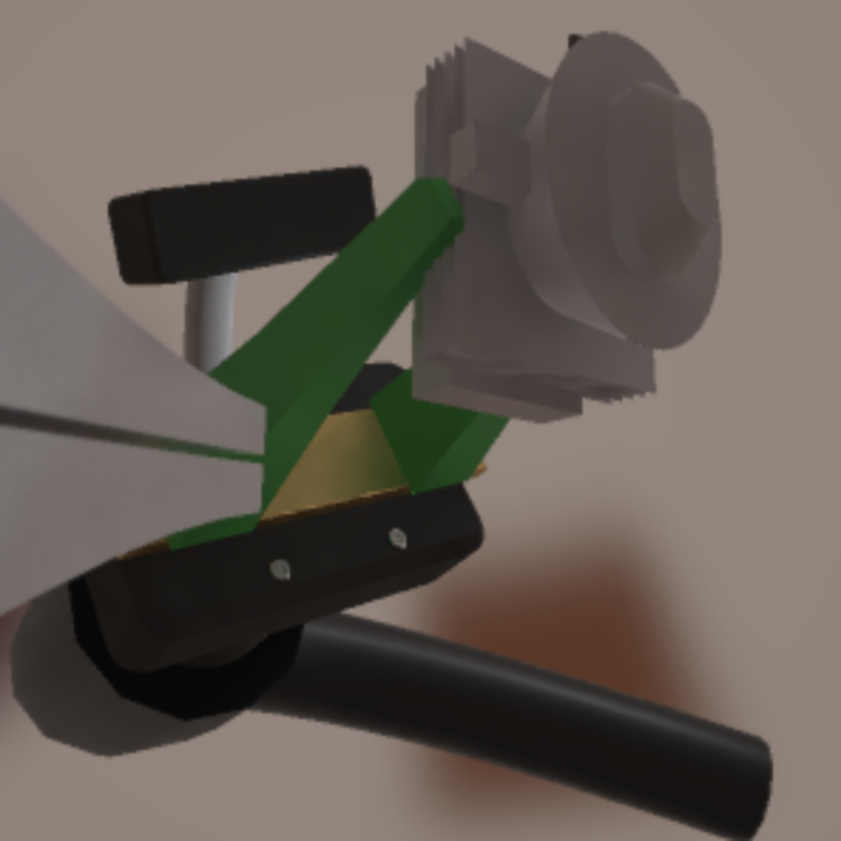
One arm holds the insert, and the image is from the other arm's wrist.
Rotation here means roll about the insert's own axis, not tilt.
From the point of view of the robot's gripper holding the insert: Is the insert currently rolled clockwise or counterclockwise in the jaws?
counterclockwise
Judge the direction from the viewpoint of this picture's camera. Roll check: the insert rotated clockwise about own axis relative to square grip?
yes
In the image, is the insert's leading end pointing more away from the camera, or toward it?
toward
